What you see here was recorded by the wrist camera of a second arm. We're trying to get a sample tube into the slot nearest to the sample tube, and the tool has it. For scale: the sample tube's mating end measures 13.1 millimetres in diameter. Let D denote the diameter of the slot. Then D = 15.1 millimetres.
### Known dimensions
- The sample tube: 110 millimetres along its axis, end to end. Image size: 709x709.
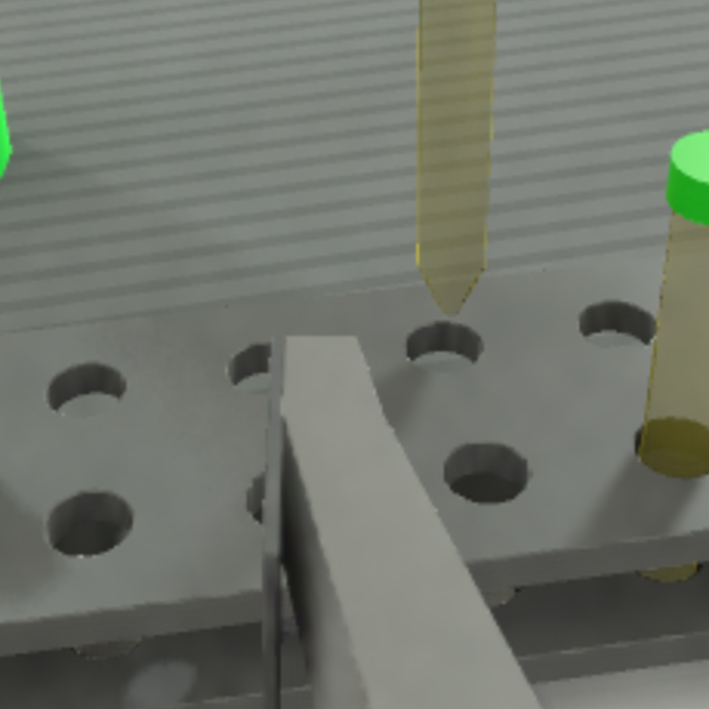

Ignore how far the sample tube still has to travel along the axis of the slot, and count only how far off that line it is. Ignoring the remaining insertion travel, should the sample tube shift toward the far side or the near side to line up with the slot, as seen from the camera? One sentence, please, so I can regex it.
It should shift toward the near side.
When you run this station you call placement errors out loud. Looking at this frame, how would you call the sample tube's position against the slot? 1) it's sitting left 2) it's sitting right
2
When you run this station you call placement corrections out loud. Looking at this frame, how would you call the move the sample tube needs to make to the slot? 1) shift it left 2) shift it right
1
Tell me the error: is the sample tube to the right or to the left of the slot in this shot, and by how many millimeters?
To the right, 1.2 millimeters
